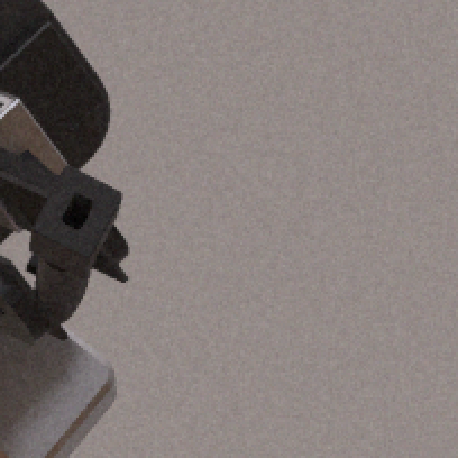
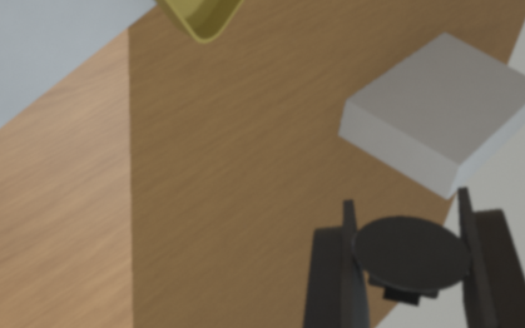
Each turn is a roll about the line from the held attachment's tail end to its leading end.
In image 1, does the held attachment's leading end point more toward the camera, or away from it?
Toward
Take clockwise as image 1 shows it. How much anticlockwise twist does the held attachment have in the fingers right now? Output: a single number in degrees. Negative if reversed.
18
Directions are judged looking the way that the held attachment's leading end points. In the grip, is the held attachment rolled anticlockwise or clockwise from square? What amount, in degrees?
Clockwise, 18°
